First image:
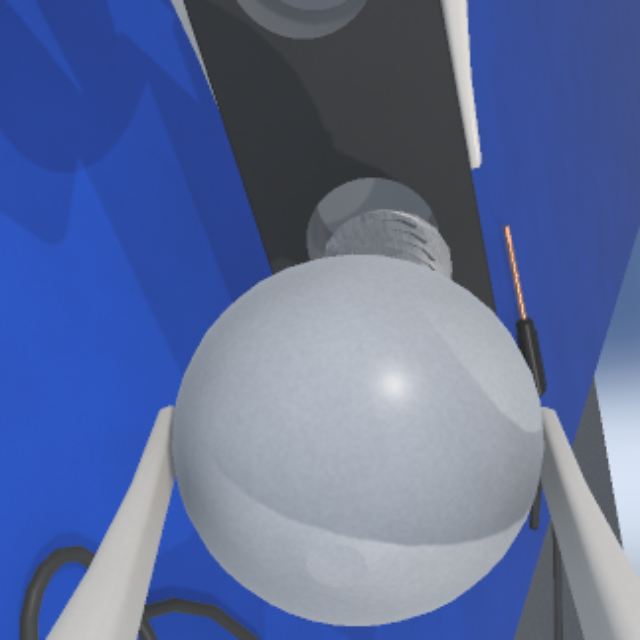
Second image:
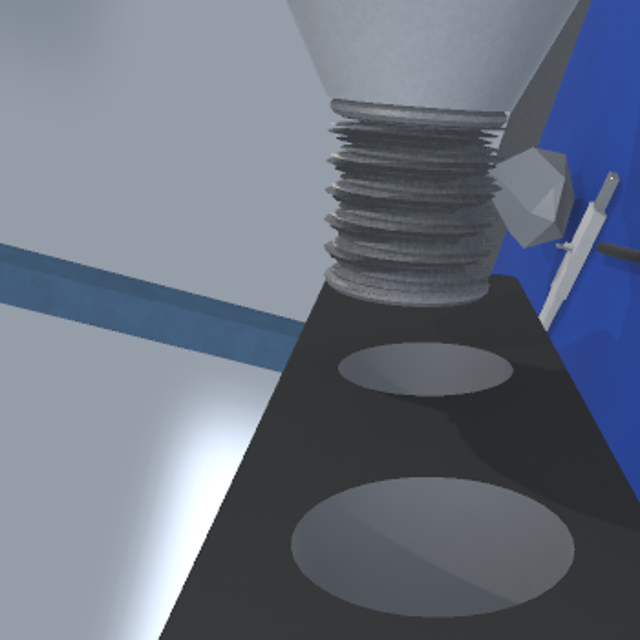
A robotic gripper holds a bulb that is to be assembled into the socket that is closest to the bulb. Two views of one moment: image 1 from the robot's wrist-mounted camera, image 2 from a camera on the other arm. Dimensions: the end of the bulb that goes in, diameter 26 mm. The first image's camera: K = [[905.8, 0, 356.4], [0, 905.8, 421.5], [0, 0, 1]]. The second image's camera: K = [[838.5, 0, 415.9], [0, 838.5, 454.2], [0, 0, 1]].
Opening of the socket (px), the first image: [372, 242]
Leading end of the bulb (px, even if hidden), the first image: [387, 268]
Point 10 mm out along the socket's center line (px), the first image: [371, 262]
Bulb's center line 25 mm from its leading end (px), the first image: [376, 330]
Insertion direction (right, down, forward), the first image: [0.04, -0.57, 0.82]
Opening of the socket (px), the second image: [425, 366]
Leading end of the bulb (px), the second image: [406, 286]
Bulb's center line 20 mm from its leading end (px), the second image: [416, 148]
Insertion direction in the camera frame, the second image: [-0.01, 0.92, 0.40]
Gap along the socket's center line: 12.6 mm
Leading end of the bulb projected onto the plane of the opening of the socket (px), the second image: [406, 365]
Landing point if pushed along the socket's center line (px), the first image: [387, 241]
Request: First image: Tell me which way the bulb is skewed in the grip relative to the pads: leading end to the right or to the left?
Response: Right
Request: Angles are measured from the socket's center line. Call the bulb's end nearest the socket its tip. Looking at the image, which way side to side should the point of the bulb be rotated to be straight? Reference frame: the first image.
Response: Left
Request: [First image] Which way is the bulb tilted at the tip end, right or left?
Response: Right
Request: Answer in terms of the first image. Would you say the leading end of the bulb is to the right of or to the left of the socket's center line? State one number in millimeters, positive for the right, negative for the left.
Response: 3.1
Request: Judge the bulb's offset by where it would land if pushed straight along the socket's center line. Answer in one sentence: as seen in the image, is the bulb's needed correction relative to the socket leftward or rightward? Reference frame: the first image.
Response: Its needed correction is leftward.
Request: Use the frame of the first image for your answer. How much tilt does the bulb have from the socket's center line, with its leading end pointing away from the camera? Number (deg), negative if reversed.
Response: 0
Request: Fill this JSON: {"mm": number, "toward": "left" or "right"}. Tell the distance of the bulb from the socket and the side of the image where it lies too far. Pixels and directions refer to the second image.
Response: {"mm": 3.1, "toward": "left"}
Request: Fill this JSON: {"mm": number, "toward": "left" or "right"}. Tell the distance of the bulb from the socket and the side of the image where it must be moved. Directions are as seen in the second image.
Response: {"mm": 3.1, "toward": "right"}
